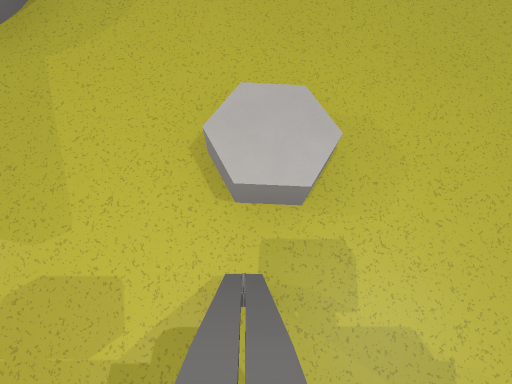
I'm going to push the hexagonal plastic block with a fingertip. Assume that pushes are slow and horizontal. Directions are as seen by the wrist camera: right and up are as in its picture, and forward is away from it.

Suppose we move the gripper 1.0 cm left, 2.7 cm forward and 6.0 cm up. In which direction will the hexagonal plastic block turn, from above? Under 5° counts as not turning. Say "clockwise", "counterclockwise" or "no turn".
clockwise
